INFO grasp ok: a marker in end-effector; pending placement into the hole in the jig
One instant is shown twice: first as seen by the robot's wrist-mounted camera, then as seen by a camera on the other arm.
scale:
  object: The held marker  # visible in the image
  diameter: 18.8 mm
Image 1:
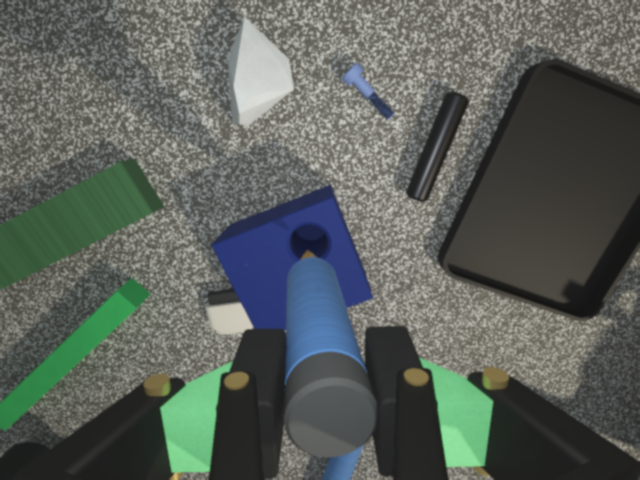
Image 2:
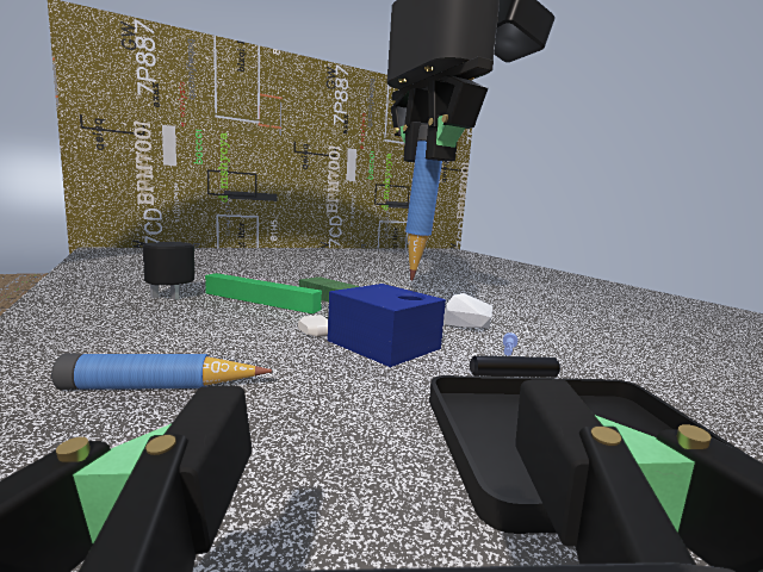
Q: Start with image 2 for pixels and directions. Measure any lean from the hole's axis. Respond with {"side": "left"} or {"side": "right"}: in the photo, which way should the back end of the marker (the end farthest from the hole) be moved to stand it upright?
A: {"side": "left"}

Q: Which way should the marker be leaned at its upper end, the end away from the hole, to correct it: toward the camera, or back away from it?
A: Back away from it

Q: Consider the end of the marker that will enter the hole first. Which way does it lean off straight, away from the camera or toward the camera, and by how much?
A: Away from the camera, 3°

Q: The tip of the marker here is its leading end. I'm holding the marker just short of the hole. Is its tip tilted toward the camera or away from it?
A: Away from the camera.
